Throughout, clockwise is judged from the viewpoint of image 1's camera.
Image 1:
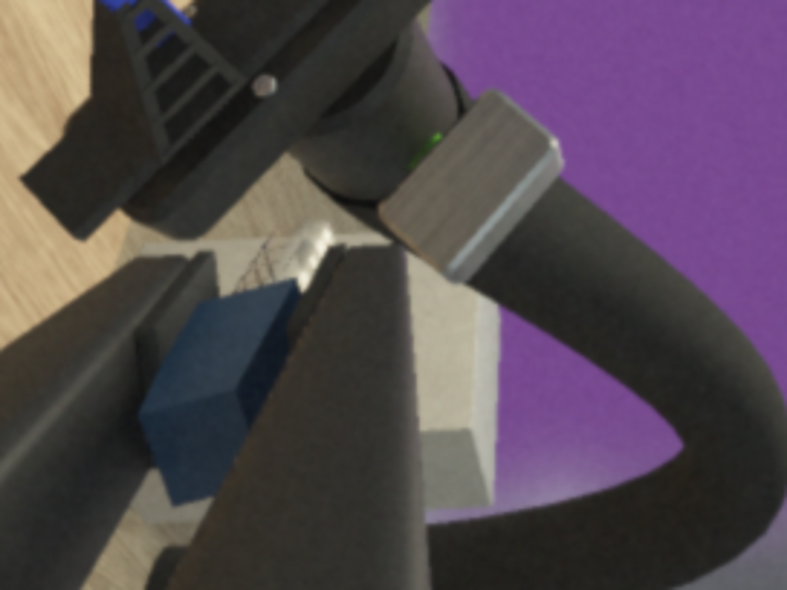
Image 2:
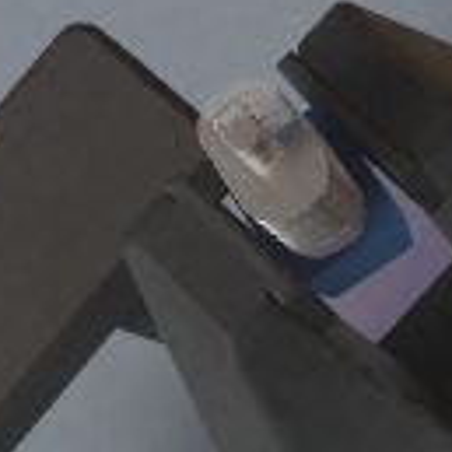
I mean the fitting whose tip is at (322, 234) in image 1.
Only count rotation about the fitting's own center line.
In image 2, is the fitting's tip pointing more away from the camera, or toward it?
toward

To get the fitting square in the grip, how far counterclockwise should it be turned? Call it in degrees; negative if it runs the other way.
-13
